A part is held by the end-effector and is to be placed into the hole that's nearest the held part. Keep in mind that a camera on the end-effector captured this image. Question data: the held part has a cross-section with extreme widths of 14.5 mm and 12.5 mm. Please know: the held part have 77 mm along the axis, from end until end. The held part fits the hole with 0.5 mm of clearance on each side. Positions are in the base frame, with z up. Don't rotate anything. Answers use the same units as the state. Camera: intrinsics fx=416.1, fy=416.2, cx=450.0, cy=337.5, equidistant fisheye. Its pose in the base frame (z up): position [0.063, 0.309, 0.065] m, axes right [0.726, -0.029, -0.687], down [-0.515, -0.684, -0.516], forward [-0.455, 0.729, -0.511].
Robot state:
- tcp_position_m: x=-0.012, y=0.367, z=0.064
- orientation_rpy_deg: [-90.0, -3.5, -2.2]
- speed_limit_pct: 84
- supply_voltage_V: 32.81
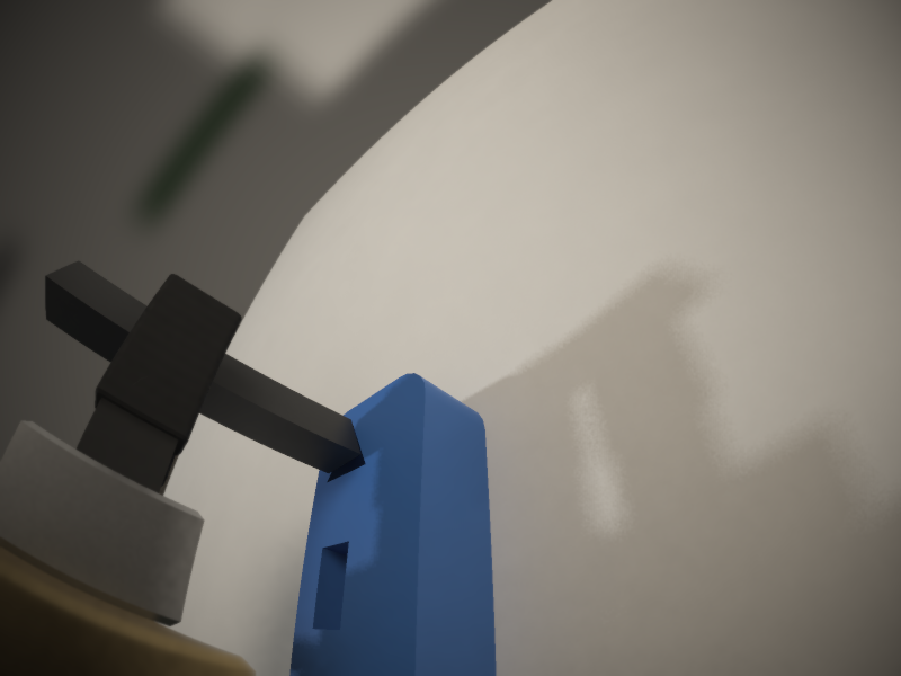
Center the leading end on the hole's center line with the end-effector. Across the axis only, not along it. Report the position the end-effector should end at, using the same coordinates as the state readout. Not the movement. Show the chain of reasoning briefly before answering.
Now at x=-0.012, y=0.367, z=0.064
Move by x=-0.001, y=-0.001, z=0.000
x: -0.012 - 0.001 = -0.013
y: 0.367 - 0.001 = 0.366
z: 0.064 + 0.000 = 0.064
So: x=-0.013, y=0.366, z=0.064
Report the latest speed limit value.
84%
